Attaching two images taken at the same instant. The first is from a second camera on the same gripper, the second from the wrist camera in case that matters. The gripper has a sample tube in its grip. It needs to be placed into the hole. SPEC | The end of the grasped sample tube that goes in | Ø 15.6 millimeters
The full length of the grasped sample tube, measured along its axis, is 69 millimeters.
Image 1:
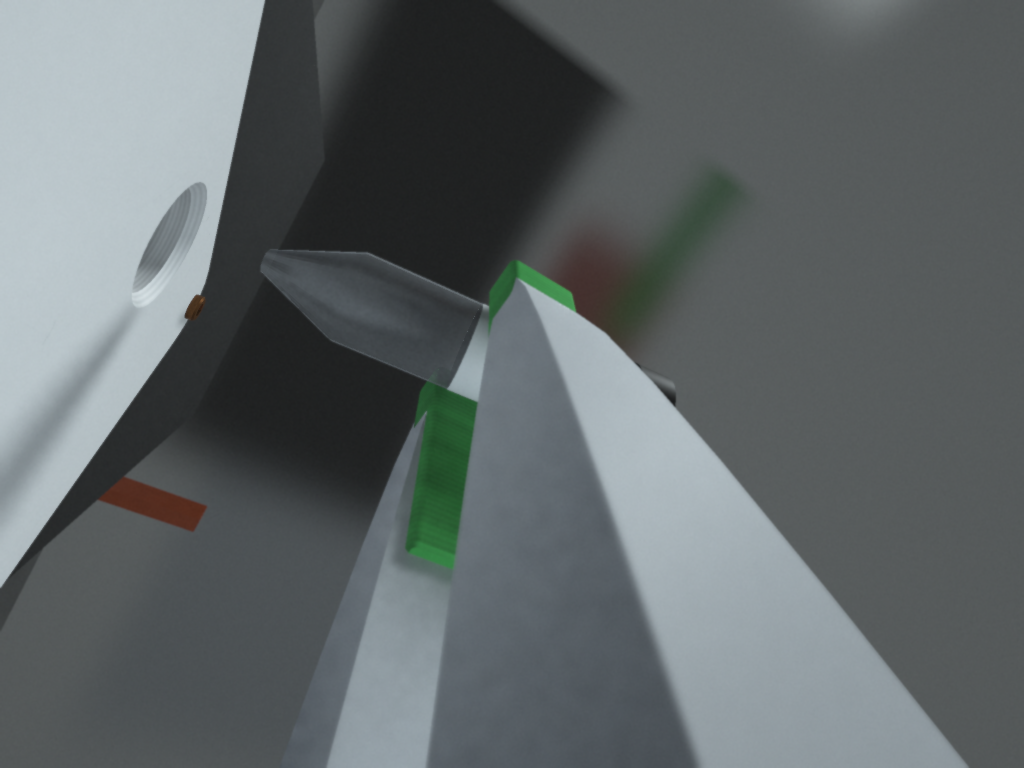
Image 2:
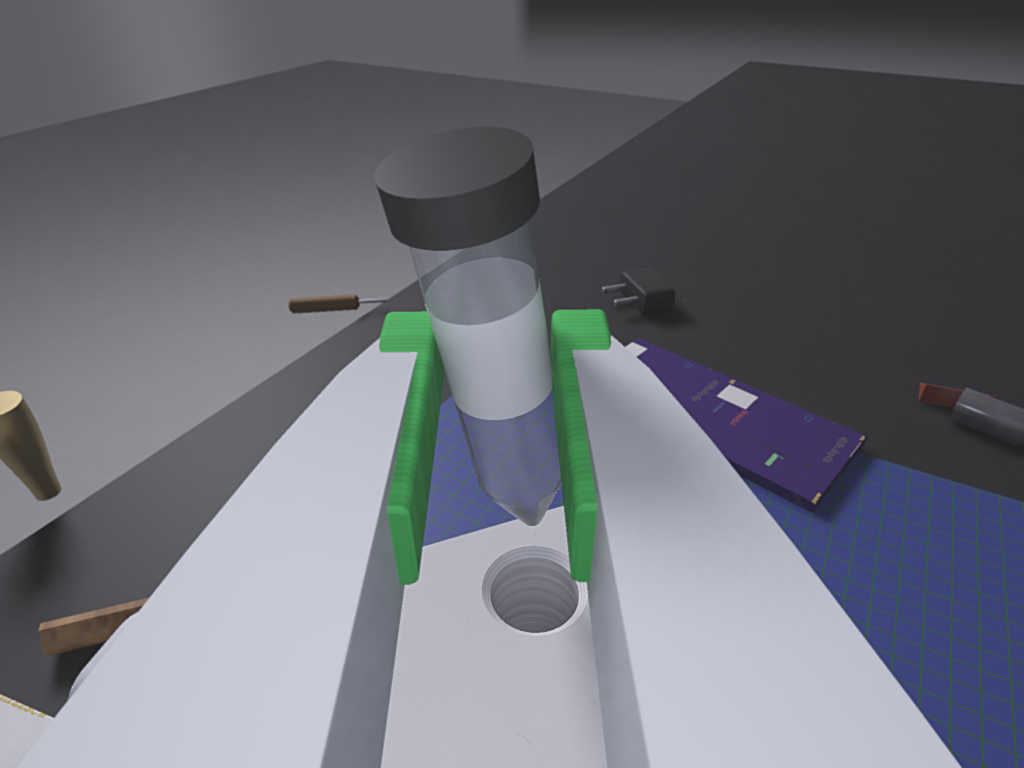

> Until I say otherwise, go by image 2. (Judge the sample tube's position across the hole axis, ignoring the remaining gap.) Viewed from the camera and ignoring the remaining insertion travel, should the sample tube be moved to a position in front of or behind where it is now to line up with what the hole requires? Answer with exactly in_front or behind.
in_front
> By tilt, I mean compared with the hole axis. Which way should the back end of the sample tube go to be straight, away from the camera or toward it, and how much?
Away from the camera, 6 degrees.
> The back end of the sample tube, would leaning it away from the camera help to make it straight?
Yes
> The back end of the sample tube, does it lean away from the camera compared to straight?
No
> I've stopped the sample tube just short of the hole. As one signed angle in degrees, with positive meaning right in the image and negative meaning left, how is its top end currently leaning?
-8°
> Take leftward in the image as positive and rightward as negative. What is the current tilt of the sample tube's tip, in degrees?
-8°
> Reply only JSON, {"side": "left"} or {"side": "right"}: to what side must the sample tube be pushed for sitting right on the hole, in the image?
{"side": "right"}
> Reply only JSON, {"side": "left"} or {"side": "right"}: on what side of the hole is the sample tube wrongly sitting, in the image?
{"side": "left"}
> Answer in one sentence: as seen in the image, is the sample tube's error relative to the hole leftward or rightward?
Its error is leftward.
